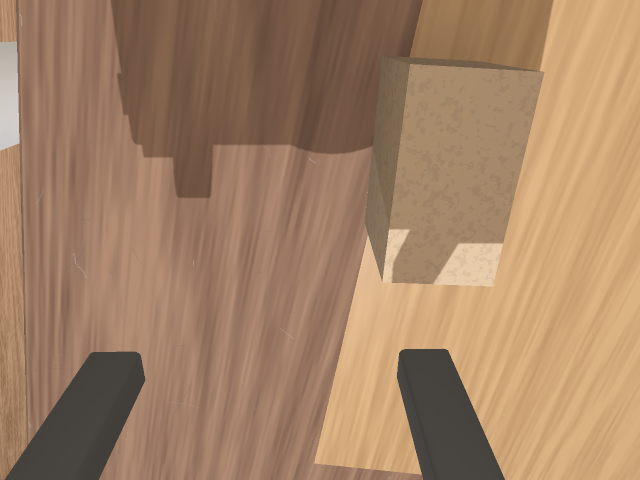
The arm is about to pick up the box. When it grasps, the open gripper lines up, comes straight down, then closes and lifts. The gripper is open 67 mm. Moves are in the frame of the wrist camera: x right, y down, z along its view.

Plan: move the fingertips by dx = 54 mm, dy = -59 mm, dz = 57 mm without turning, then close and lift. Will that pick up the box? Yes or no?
Yes

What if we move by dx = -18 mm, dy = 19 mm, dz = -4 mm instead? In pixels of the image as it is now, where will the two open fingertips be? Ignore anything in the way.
[70, 440] and [331, 437]

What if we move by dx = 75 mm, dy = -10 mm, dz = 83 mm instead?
[383, 291] and [531, 290]

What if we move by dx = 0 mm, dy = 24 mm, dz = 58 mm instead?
[201, 386] and [372, 384]

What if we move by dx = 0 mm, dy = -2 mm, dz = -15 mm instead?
[120, 373] and [407, 370]

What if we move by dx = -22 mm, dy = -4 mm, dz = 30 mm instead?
[114, 325] and [316, 323]

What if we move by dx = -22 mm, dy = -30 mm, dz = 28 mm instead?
[111, 247] and [316, 246]
